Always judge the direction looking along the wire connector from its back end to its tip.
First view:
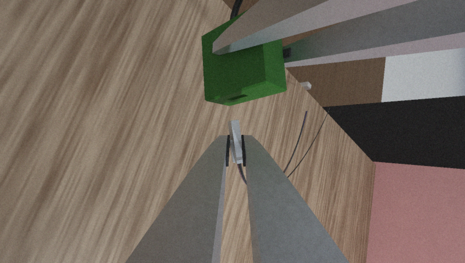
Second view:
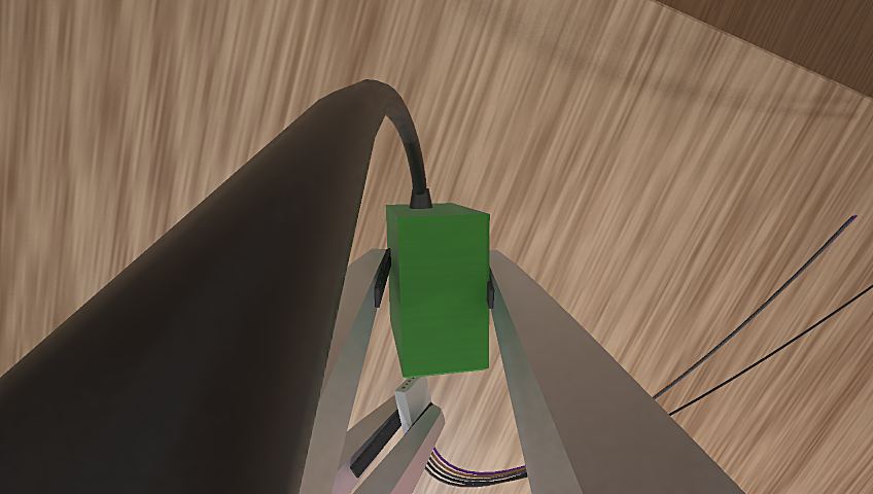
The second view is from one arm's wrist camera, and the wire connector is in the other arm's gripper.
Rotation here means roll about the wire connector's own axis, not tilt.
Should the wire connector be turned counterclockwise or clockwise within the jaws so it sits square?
Counterclockwise
